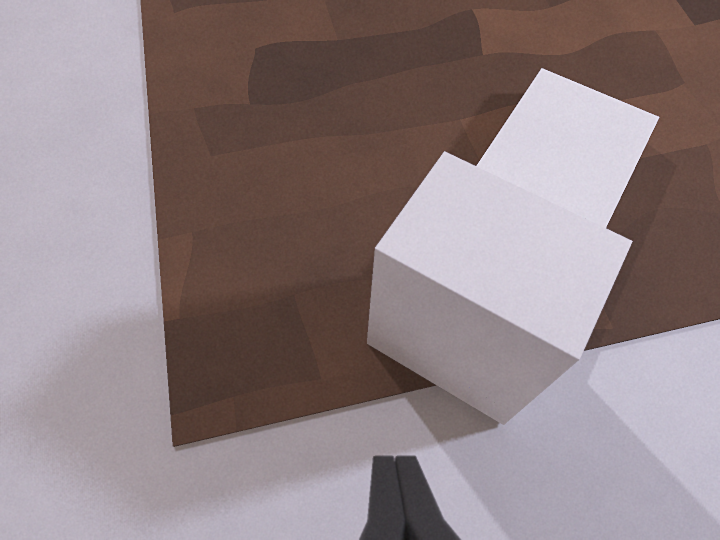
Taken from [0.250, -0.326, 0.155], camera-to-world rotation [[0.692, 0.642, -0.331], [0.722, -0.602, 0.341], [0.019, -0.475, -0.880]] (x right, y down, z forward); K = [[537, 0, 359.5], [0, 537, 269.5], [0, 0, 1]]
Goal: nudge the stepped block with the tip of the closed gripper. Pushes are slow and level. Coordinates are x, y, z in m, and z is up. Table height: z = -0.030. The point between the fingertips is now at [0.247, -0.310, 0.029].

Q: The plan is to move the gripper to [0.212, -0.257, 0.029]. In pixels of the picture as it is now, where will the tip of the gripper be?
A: [439, 245]

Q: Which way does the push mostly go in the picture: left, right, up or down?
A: up

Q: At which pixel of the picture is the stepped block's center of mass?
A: [507, 249]

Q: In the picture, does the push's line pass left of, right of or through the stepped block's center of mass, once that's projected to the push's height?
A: Left of it

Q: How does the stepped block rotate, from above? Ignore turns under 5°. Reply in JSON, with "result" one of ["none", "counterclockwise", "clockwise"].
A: {"result": "clockwise"}

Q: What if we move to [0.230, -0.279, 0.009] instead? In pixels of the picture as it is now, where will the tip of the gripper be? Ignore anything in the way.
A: [423, 370]

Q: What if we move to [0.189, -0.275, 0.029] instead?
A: [330, 232]

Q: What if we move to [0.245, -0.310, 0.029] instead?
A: [387, 484]
